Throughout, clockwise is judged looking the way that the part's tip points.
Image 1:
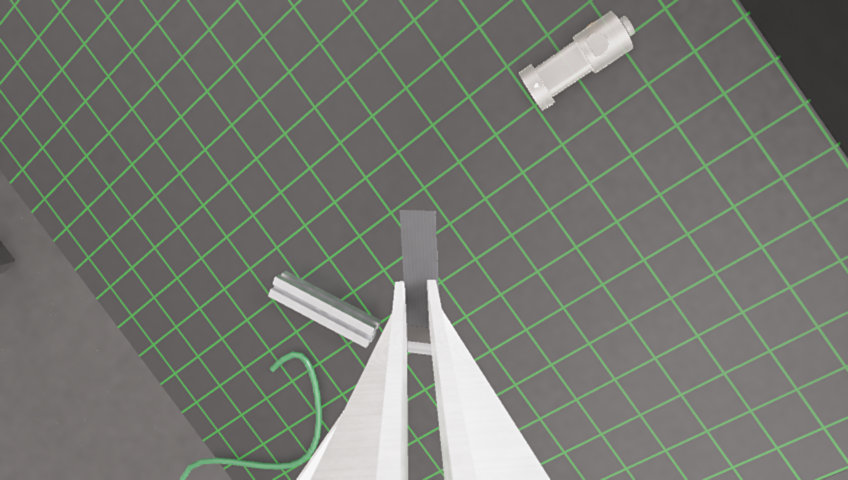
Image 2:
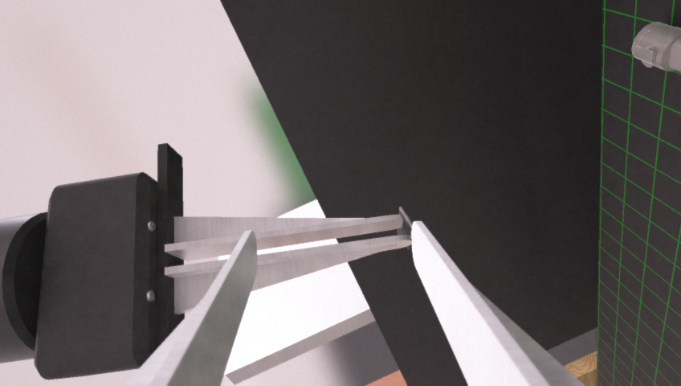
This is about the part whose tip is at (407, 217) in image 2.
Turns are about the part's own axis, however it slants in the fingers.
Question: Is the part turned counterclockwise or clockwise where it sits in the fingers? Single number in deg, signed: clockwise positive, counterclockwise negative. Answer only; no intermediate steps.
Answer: +22
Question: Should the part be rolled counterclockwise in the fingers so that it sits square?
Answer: Yes
